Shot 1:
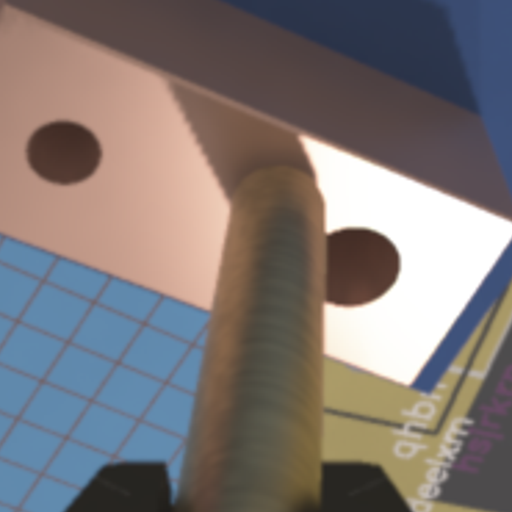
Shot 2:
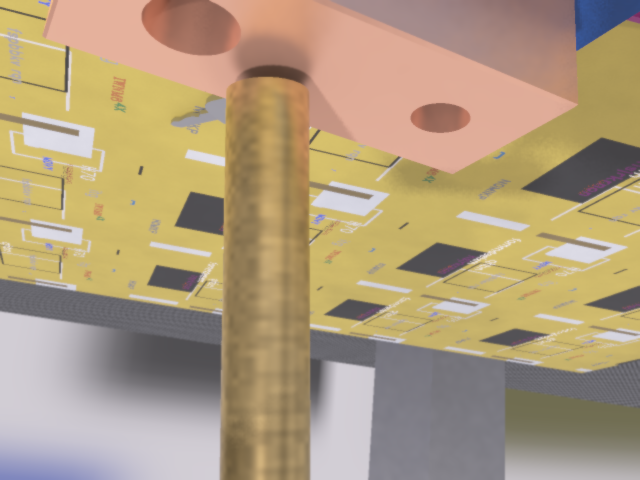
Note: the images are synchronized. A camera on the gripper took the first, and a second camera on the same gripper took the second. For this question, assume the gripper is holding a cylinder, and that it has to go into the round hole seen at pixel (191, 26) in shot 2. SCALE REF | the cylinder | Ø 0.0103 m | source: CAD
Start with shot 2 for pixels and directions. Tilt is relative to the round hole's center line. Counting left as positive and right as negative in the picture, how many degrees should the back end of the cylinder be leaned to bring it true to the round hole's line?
7°

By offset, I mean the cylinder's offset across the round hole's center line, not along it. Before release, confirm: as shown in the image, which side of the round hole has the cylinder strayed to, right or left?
Right

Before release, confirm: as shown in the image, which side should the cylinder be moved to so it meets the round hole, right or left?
Left

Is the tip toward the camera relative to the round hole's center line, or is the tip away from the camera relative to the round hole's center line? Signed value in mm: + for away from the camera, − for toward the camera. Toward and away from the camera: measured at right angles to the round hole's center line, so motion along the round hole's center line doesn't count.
8

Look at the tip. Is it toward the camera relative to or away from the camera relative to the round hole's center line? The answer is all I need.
away

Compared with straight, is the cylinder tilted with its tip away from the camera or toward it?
It's tilted with its tip toward the camera.

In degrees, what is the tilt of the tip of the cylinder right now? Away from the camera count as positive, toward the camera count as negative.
-9°

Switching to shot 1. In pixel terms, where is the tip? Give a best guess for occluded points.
(278, 210)

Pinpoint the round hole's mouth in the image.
(352, 267)

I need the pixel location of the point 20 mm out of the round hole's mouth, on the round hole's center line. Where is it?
(373, 392)

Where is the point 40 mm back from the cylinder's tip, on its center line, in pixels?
(256, 428)

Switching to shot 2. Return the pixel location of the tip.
(267, 93)

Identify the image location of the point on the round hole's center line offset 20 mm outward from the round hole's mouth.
(163, 188)

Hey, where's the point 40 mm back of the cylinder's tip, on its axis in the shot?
(265, 425)

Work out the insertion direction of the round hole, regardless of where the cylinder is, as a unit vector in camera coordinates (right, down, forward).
[0.09, -0.94, 0.34]

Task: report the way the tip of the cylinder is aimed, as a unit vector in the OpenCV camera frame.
[-0.01, -0.98, 0.17]

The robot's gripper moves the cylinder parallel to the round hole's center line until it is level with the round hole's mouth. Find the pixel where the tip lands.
(269, 77)

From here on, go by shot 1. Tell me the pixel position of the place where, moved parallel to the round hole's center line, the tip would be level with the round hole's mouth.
(277, 199)
